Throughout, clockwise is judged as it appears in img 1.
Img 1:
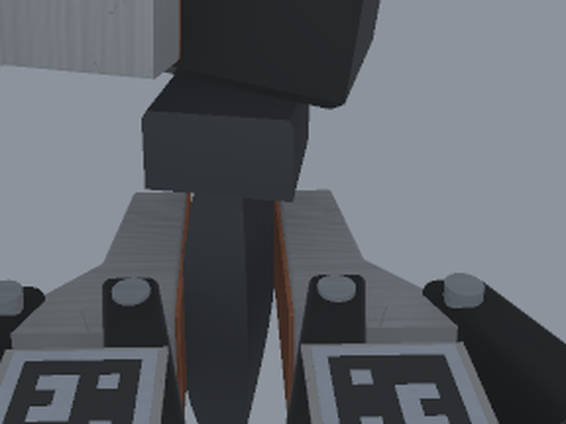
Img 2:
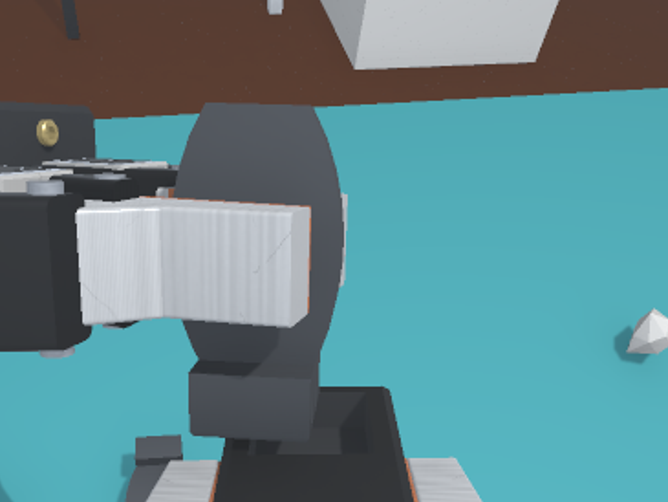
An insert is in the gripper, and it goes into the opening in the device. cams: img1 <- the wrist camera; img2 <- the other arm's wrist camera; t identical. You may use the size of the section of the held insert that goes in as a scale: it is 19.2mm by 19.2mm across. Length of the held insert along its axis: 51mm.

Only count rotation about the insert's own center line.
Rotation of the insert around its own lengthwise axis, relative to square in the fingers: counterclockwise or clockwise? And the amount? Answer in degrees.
12° clockwise

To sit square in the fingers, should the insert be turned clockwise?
No

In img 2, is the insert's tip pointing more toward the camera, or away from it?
Away
